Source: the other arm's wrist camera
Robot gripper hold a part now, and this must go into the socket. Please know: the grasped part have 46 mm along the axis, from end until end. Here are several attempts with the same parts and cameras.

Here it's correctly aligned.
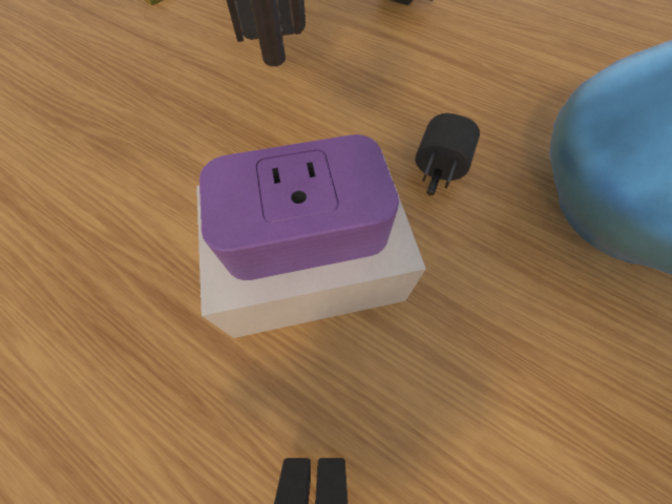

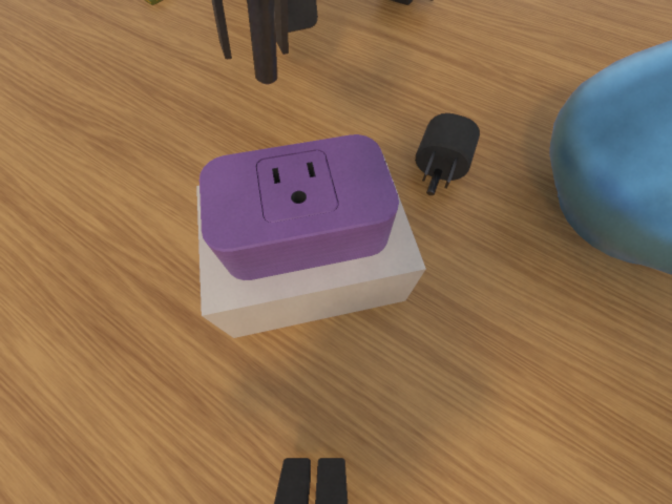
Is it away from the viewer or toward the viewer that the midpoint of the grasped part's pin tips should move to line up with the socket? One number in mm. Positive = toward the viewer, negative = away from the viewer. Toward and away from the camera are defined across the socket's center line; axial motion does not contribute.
-2
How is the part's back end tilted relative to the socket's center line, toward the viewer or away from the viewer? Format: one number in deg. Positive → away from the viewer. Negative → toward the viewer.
+2.2
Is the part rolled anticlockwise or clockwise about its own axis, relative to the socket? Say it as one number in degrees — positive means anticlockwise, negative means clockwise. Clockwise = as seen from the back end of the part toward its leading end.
+7.7
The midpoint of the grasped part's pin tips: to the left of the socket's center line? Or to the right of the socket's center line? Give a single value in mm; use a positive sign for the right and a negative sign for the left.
-3
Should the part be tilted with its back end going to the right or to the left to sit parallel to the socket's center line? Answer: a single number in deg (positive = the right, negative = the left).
-7.0

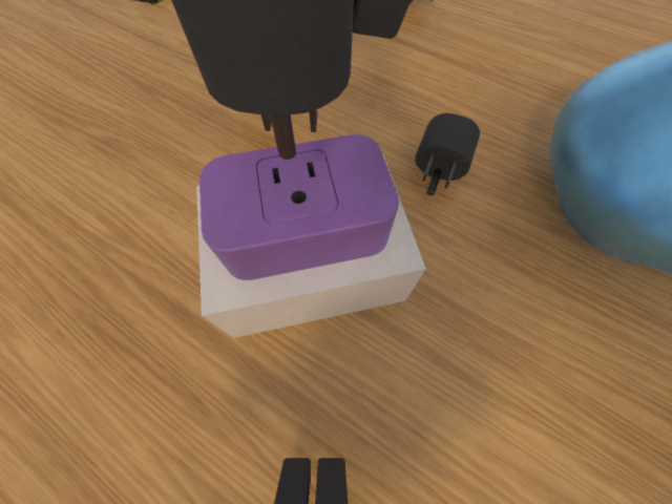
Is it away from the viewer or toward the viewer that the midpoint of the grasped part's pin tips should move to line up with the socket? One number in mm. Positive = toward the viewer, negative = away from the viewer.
-5
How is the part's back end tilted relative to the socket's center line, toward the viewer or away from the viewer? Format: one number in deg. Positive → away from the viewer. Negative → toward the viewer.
+0.3
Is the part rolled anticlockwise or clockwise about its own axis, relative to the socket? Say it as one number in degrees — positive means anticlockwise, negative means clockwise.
-14.6
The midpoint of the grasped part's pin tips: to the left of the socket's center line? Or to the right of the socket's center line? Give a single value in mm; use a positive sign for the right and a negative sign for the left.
+1
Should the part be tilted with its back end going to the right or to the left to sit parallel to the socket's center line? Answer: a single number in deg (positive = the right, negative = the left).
+0.1

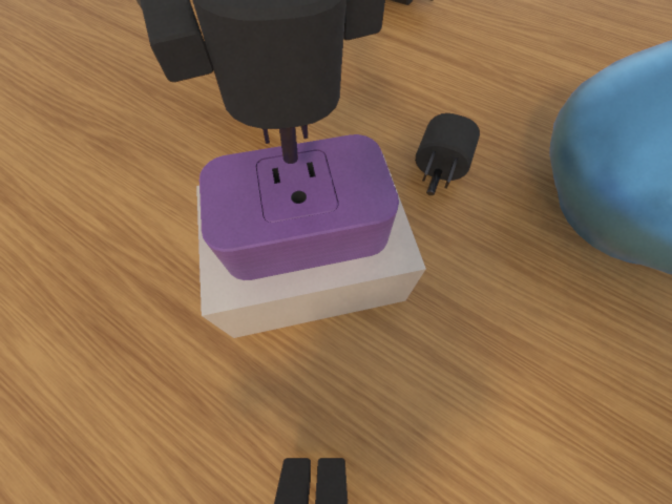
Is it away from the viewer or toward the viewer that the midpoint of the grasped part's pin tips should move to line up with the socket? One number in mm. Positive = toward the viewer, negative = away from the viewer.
+6
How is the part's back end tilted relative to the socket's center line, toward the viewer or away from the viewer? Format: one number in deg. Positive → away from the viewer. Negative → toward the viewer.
+1.2
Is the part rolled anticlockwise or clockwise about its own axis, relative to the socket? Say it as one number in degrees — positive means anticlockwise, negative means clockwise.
+0.2
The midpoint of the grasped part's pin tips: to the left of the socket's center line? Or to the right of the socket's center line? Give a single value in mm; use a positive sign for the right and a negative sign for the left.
0
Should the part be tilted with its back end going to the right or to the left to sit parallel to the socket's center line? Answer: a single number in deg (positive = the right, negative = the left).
-2.9

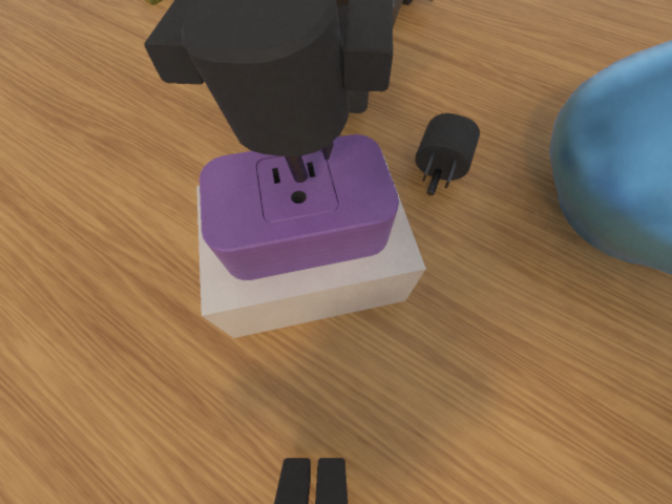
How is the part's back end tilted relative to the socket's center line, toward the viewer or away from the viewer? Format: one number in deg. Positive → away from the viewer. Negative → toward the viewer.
-0.4
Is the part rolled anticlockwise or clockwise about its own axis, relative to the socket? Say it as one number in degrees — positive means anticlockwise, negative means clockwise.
-27.3
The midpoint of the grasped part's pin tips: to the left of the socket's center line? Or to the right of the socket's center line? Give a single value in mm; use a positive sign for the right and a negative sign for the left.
+5
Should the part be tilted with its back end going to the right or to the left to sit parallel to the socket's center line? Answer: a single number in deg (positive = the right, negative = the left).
+8.2

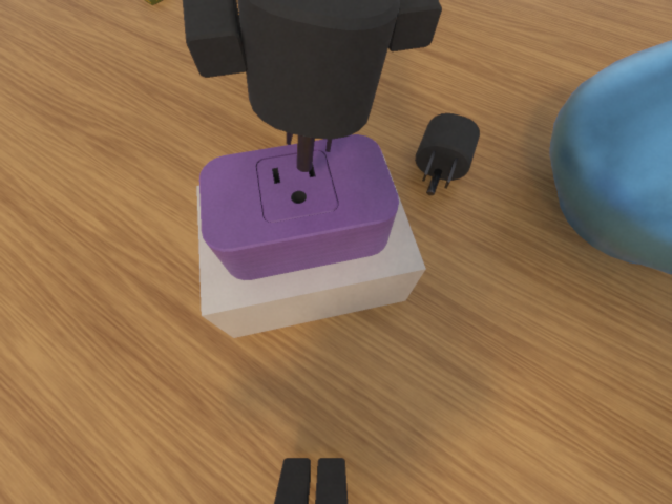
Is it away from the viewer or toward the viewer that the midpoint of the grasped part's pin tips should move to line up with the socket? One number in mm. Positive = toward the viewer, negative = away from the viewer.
0
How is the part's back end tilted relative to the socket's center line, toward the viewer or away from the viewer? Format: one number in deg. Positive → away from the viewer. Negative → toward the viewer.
+0.6
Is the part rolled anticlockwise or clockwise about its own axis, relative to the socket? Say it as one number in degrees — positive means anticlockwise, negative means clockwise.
-18.8
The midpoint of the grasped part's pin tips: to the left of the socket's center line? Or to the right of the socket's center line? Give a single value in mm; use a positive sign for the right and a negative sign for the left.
+5
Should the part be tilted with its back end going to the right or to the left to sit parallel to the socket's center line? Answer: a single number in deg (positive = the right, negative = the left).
-8.2

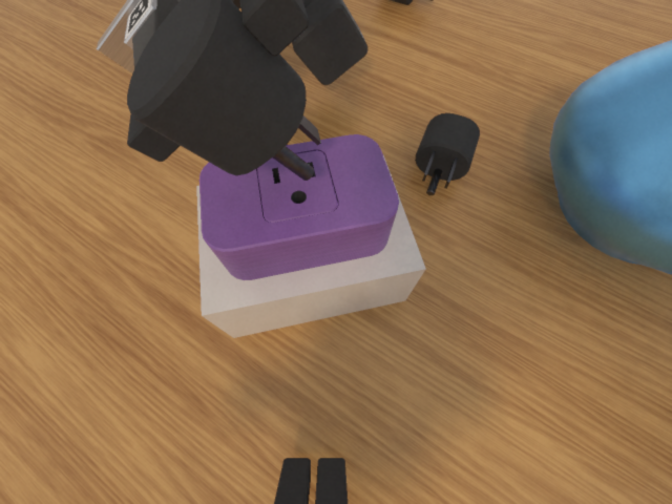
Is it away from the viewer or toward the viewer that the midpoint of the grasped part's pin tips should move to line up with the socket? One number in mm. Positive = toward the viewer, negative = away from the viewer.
-1
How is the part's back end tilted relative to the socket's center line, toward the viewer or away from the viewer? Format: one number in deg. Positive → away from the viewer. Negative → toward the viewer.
0.0
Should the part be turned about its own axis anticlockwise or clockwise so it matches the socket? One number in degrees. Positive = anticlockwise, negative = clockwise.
-0.2
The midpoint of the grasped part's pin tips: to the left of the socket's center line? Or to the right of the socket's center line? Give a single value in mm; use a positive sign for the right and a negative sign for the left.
+4
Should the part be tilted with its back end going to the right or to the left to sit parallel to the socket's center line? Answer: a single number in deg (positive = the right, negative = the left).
+34.3

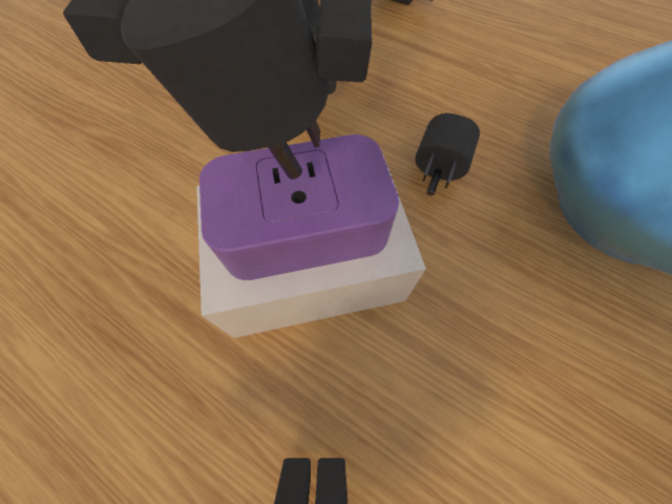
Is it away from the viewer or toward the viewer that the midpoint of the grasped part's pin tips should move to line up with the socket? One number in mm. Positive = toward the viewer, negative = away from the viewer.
-5
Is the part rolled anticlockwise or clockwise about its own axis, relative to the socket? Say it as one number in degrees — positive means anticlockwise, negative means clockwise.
-14.3
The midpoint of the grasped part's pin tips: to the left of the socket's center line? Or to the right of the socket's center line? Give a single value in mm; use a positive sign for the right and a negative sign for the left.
+2
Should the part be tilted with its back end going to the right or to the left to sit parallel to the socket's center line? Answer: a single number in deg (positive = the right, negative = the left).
+16.1
